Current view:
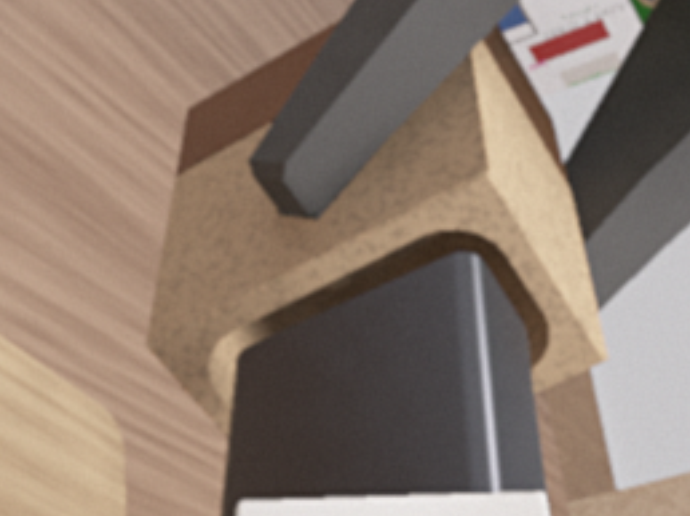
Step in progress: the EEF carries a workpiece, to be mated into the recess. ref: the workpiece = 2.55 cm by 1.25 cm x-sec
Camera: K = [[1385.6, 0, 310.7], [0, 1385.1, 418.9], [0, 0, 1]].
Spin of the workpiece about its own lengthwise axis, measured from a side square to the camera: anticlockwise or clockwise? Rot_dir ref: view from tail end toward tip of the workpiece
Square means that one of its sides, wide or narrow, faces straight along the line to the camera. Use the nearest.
Anticlockwise
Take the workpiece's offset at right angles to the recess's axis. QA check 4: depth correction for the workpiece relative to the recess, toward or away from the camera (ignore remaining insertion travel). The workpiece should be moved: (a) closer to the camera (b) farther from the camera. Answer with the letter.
b
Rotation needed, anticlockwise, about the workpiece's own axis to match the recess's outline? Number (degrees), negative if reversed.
+1
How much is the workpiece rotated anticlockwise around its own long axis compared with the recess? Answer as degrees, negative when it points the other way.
-1
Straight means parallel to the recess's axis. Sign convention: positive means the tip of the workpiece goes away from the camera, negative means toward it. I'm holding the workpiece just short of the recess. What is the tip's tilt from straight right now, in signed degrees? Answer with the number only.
-3
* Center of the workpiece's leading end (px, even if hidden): (378,342)
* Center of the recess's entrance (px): (377,355)
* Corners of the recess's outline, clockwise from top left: (185,355), (476,208), (570,354), (293,479)
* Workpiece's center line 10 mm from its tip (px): (379,417)
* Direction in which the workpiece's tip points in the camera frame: [0.03, -0.69, 0.72]
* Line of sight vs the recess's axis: 38°
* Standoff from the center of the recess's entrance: 8.6 mm
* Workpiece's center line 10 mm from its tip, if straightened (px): (381,413)
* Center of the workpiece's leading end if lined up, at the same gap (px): (378,410)
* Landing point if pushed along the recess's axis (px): (377,288)
